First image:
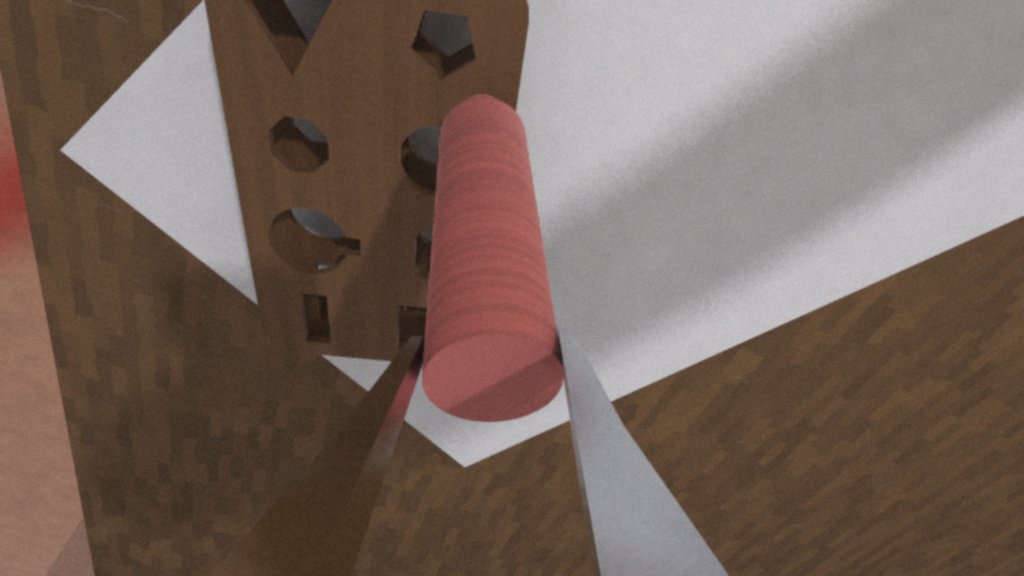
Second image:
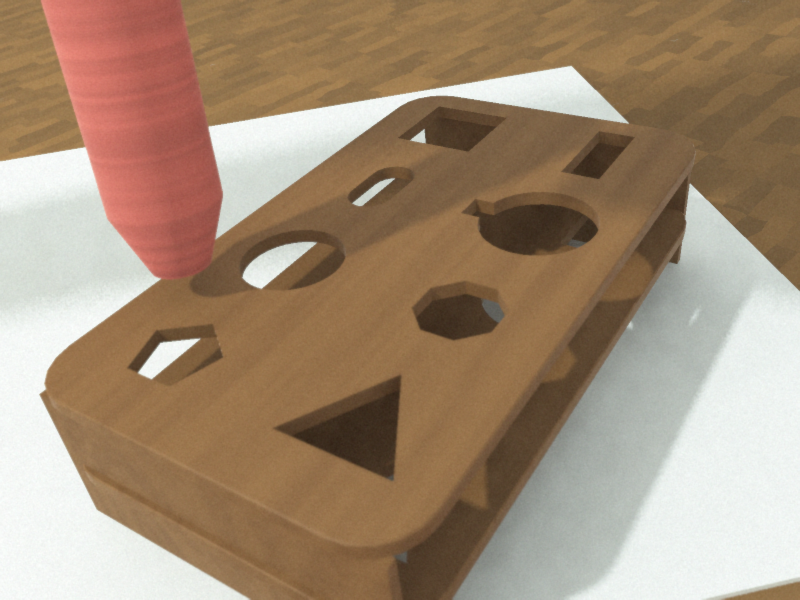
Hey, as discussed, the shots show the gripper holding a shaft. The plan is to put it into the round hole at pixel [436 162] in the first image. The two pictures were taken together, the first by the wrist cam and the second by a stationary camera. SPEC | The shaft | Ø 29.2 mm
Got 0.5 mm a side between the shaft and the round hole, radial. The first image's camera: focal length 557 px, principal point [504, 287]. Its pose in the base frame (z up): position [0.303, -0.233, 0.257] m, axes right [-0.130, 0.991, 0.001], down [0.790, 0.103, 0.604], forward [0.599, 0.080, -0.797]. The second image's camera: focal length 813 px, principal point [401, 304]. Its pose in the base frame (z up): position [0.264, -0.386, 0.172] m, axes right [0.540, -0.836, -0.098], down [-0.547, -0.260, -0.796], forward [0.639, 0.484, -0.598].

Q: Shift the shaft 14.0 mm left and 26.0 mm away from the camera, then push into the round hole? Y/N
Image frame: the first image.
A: No. Swing the shaft's rear end 3.9° left and 5.4° toward the camera, pivoting on its tip. Then make that move, and slide it straight in.
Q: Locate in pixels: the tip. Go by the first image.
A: [481, 115]
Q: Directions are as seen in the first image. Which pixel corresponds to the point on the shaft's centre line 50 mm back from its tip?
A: [485, 191]
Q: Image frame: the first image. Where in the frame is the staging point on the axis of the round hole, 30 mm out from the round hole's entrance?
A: [428, 198]
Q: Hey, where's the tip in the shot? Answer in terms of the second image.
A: [181, 264]
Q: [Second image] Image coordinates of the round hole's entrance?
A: [292, 258]
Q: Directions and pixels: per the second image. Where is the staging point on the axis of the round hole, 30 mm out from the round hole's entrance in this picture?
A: [272, 162]
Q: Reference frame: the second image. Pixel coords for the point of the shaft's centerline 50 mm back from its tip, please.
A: [132, 75]
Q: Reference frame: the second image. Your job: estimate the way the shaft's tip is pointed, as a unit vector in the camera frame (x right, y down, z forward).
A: [0.10, 0.86, 0.50]
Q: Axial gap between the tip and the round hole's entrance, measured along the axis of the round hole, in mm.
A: 8.9 mm
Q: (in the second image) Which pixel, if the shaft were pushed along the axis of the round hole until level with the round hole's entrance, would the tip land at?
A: [190, 291]
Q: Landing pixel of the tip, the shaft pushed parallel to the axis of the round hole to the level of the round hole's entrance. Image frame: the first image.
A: [482, 106]
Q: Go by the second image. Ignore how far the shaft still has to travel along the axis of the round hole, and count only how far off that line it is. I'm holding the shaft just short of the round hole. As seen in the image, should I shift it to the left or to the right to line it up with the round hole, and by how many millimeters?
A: To the right, 29.2 mm
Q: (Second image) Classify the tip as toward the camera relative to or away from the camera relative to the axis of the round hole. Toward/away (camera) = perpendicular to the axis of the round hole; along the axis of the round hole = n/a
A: toward
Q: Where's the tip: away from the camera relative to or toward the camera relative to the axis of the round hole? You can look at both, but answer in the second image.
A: toward
